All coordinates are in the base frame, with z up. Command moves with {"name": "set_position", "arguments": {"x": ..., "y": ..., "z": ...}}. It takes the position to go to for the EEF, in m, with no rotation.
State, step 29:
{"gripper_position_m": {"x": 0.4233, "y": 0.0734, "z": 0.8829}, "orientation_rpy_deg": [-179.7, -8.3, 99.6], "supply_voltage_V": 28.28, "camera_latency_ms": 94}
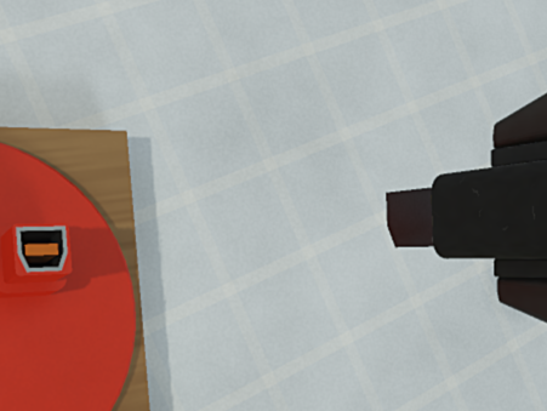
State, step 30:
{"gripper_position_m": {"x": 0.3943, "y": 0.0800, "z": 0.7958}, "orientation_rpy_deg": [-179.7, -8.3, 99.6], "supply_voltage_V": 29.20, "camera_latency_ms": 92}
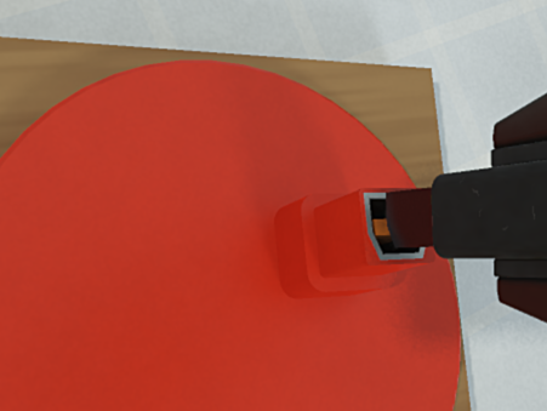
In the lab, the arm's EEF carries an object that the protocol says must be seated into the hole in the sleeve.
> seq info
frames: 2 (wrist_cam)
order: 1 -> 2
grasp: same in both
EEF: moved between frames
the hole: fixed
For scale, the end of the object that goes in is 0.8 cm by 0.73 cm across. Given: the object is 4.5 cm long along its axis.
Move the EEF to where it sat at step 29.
{"name": "set_position", "arguments": {"x": 0.4233, "y": 0.0734, "z": 0.8829}}

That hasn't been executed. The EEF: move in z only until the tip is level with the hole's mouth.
{"name": "set_position", "arguments": {"x": 0.3943, "y": 0.0800, "z": 0.7940}}

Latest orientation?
[-179.7, -8.3, 99.6]

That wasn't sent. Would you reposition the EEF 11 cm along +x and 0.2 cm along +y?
{"name": "set_position", "arguments": {"x": 0.5043, "y": 0.0820, "z": 0.7958}}
